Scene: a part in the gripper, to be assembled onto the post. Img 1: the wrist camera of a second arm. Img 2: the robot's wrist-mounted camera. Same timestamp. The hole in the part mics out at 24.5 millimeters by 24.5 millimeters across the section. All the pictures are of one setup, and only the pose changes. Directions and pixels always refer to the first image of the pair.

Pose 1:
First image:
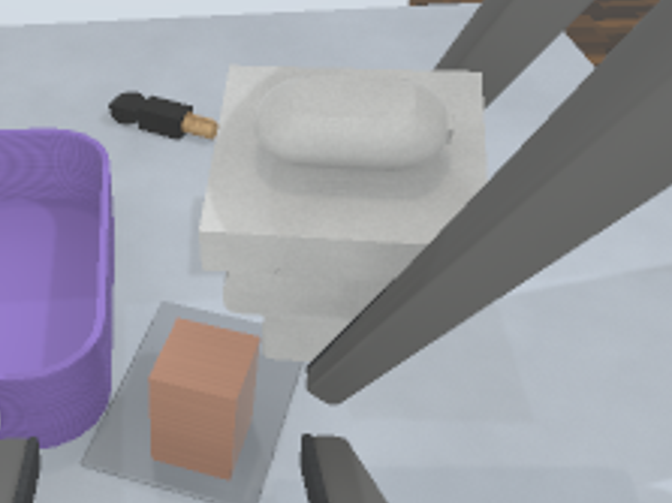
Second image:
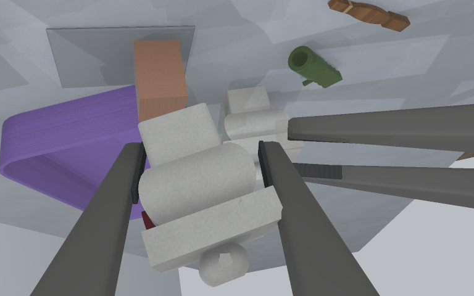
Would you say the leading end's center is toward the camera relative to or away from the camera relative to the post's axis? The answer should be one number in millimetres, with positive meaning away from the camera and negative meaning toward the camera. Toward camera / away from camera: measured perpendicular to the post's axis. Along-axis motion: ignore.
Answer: -5.3
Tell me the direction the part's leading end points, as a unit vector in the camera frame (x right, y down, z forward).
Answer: [0.09, 0.54, 0.84]

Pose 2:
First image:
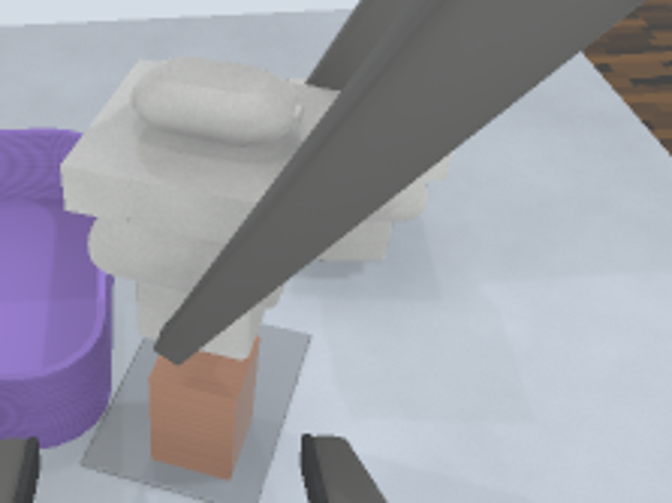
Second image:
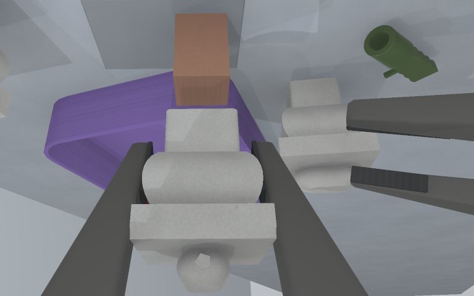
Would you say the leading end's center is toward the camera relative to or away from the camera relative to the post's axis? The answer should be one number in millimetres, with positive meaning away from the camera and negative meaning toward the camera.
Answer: 0.0
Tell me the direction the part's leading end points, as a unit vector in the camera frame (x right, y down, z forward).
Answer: [0.02, 0.68, 0.74]

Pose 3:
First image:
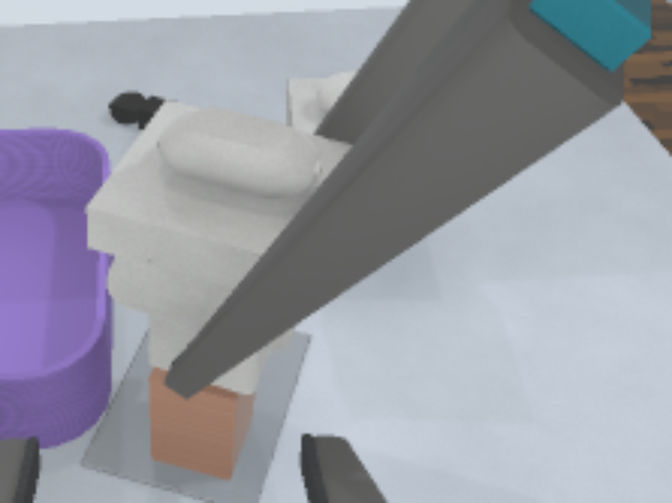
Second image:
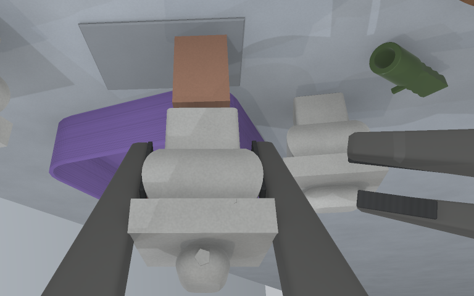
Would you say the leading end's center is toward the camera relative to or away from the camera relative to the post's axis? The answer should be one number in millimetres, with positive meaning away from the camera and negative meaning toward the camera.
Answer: -0.8
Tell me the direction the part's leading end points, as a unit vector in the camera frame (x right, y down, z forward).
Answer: [-0.03, 0.67, 0.75]

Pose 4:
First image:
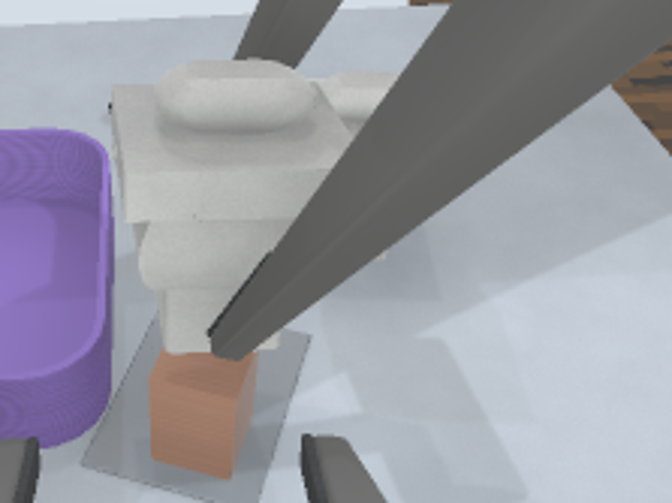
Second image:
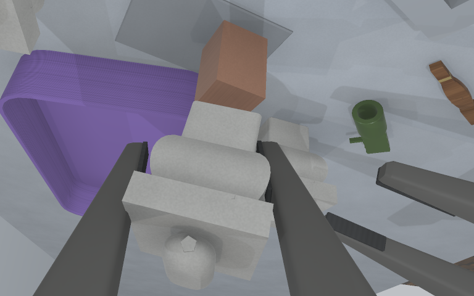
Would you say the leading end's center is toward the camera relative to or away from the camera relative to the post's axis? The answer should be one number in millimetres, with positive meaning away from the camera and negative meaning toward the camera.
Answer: 0.6
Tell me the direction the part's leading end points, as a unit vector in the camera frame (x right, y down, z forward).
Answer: [-0.03, 0.77, 0.64]
